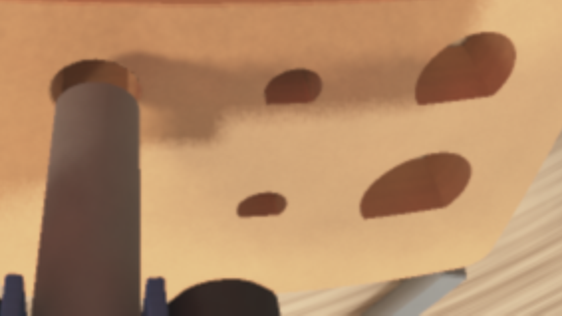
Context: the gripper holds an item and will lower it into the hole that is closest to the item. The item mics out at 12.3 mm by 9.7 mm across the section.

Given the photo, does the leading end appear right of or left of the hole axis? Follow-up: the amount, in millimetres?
Right, 0.4 mm

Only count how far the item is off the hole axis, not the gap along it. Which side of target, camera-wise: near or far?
Near.

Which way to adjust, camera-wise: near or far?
Far.

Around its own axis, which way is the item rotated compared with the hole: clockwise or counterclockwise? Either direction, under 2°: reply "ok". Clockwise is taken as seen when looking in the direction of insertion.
ok

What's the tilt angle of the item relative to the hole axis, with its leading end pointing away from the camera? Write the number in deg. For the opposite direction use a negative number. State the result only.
0

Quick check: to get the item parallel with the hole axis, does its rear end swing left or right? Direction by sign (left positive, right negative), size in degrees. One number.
-1

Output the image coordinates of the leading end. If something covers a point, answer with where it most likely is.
(97, 108)

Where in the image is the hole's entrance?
(95, 92)

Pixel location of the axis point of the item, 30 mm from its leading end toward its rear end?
(87, 281)

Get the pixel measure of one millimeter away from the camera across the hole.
4.4

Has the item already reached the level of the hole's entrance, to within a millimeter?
No

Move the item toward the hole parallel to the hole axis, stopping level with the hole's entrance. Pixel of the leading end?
(98, 73)
